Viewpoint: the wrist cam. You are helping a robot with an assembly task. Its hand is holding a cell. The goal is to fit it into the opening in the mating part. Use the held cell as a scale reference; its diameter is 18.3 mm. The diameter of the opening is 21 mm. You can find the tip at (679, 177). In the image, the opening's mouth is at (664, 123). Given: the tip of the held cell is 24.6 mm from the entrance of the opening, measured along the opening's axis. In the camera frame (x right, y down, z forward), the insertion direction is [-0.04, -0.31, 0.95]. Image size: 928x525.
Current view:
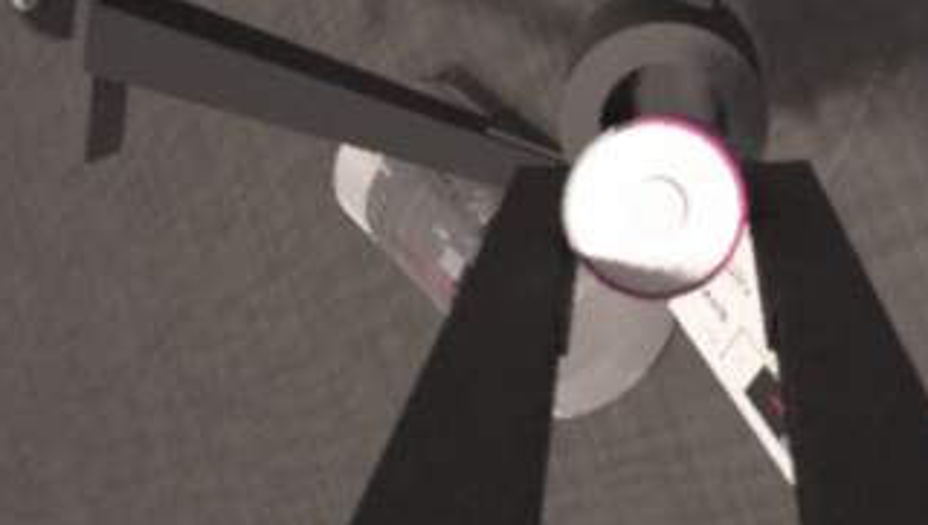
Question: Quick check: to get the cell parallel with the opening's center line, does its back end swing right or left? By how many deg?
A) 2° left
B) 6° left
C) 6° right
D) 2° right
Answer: D
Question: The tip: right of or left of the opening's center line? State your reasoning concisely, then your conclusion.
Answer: Tip at (679, 177), opening at (664, 123)
Gap along the axis ≈ 24.6 mm
Pushed straight in, it lands at (676, 117)
Its miss has a component of 12.9 px right
Scale that way ≈ 6.15 px/mm
Offset = 12.9 / 6.15 = 2.1 mm
Answer: right
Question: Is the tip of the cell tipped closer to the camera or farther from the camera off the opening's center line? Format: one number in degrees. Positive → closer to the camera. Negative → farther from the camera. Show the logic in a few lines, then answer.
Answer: Tip at (679, 177)
50 mm back along its center line: (662, 199)
If it were straight, that would be at (686, 355)
The difference has a component of 143.4 px closer to the camera
At about 8.1 px/mm, that's 143.4 / 8.1 = 17.7 mm
Its back end leans asin(17.7 / 50) = 21° that way, so its tip points farther from the camera
Answer: -21
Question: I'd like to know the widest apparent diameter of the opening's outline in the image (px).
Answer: 129 px
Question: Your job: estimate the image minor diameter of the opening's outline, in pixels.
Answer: 119 px
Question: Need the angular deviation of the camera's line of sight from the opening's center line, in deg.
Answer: 21°
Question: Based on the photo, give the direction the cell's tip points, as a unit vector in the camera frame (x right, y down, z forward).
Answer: [0.01, 0.05, 1.00]
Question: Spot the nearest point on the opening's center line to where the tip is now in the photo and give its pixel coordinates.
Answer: (665, 185)
